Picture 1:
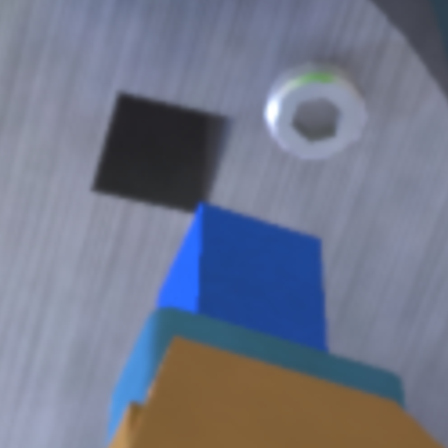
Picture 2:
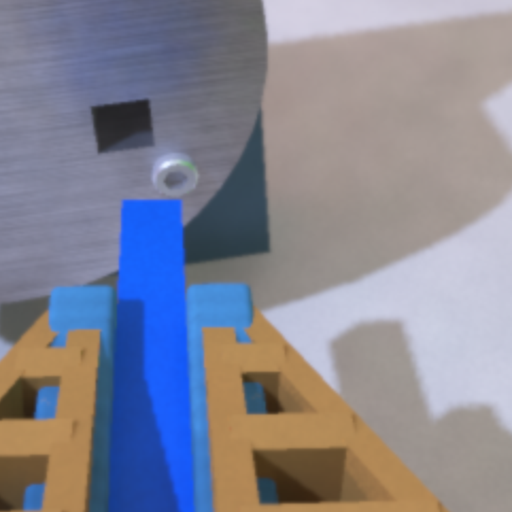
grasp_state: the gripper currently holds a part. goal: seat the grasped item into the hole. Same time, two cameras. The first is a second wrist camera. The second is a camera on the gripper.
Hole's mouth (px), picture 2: [123, 126]
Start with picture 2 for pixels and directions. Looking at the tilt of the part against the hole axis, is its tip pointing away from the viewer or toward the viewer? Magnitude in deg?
Toward, 0.2°
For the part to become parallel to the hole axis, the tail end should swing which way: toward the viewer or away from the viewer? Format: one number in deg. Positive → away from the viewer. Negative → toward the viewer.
-0.2
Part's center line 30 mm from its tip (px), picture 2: [151, 438]
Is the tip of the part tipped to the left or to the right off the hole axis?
Right
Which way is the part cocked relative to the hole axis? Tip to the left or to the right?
Right
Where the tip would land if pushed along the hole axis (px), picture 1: [235, 139]
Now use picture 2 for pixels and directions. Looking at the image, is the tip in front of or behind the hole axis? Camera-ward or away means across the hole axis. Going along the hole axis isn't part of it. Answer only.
Behind
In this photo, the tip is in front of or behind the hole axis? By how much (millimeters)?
Behind, 4.5 mm
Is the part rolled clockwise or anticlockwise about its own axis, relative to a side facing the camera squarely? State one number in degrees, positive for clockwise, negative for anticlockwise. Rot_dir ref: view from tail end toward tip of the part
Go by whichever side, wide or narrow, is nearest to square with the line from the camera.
0.0
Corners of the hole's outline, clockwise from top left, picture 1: [118, 91], [235, 118], [204, 216], [90, 191]
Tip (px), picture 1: [238, 266]
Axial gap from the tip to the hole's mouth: 14.9 mm
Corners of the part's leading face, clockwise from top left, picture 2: [121, 200], [181, 199], [180, 244], [122, 245]
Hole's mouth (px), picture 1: [162, 155]
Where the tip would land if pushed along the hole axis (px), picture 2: [143, 150]
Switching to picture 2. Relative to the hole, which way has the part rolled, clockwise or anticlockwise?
Clockwise
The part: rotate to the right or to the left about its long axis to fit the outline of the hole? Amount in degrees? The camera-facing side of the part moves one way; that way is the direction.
Left, 5.8°
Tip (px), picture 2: [151, 222]
